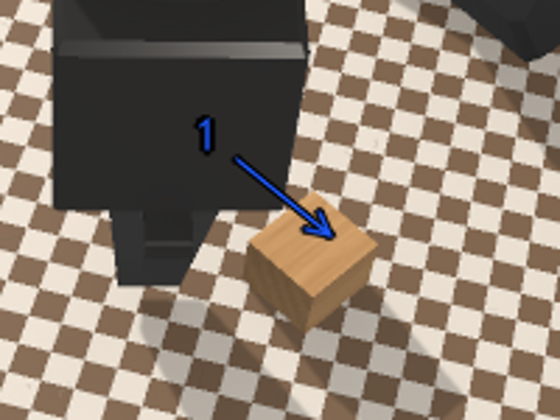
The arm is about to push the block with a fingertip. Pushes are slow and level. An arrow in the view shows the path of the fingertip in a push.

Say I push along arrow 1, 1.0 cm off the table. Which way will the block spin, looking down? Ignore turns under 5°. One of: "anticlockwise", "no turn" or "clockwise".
clockwise
